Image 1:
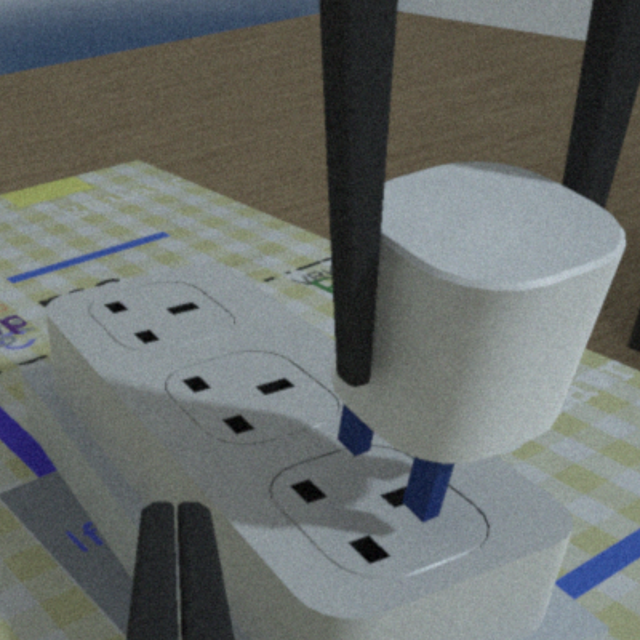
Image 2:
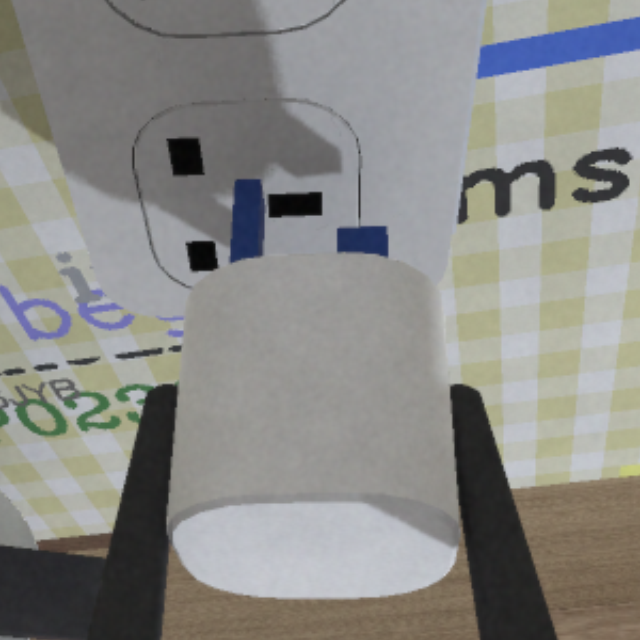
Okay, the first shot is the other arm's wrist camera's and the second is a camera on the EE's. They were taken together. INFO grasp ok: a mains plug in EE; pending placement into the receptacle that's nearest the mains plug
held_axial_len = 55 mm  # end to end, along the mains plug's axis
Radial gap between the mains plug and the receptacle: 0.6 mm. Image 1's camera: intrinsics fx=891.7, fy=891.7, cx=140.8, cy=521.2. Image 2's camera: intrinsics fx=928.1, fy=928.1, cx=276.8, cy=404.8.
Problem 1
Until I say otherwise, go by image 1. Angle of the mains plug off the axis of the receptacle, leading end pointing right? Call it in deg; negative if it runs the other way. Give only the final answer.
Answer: -3.4

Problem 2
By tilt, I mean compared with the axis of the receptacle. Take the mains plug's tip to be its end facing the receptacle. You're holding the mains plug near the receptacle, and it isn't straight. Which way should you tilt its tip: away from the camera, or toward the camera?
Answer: toward

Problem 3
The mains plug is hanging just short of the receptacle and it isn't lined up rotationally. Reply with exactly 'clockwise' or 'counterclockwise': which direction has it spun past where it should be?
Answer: counterclockwise

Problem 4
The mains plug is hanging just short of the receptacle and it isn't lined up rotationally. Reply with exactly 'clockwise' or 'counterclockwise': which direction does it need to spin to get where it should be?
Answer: clockwise

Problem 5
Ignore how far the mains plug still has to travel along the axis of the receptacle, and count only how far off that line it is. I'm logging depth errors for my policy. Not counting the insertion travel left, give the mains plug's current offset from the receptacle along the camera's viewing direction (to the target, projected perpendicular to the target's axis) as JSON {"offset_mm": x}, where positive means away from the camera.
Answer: {"offset_mm": 7.3}

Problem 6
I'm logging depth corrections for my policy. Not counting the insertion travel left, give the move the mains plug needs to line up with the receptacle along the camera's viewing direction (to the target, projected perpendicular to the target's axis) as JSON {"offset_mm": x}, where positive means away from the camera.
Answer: {"offset_mm": -7.3}

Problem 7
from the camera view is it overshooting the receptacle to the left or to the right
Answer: to the right

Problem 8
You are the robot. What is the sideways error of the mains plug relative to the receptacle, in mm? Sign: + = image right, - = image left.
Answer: +7.9 mm
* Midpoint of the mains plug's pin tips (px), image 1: (421, 462)
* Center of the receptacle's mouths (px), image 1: (375, 505)
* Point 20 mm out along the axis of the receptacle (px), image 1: (387, 425)
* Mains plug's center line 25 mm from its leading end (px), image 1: (448, 365)
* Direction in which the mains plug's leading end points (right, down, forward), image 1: [0.03, 0.69, 0.72]
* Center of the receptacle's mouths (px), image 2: (250, 206)
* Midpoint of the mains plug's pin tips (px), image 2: (316, 234)
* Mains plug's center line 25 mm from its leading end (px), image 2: (315, 365)
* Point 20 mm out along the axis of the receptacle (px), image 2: (249, 294)
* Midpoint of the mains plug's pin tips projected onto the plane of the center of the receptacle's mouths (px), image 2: (314, 203)
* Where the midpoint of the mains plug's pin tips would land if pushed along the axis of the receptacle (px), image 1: (416, 490)

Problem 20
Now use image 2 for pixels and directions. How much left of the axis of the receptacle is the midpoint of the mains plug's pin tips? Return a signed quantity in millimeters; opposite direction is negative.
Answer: -10.8

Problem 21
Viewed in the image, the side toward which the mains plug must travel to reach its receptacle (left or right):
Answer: Left

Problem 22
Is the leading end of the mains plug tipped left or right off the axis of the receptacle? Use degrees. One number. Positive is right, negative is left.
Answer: +1.8

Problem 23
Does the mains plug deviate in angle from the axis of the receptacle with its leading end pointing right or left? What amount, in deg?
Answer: 1.8° right
